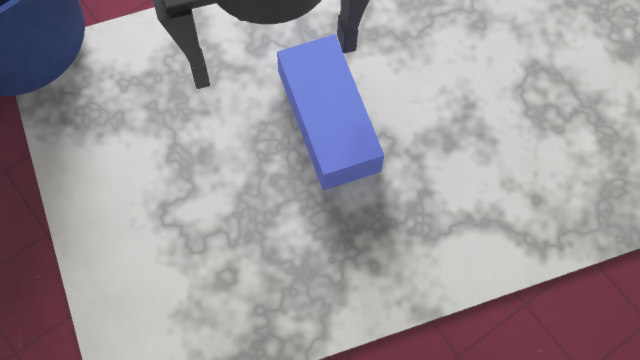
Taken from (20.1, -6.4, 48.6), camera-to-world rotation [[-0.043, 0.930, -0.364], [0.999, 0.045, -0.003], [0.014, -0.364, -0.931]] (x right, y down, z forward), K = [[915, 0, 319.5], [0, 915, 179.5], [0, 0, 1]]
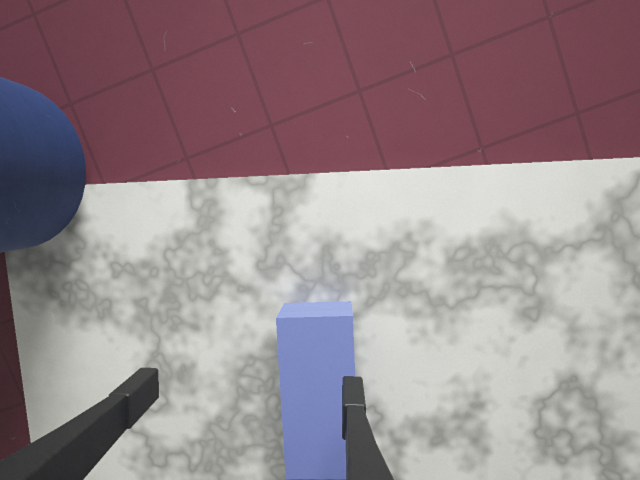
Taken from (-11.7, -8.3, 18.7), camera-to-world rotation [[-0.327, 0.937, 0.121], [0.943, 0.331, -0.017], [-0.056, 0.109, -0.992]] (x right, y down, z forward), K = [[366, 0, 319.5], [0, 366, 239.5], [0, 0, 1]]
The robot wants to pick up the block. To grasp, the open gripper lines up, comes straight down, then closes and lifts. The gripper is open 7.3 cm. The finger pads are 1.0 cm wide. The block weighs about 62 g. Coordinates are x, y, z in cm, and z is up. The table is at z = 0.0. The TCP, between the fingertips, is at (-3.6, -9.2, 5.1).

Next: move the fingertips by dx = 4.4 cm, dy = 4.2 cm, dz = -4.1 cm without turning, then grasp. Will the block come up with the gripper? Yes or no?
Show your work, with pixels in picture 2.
Open fingertips: (250, 446) and (391, 454)
Their height above the table: 1.0 cm
Way in: clear.
The fingers overlap it by 1.4 cm from their tips.
Width at the pads: 3.5 cm
Once gripped, the pads press on it head-on.
Weight: about 62 g
Center of mass: (319, 386), 3.7 cm horizontally from the middle of where it's gripped
The pads can hold that.
Answer: Yes
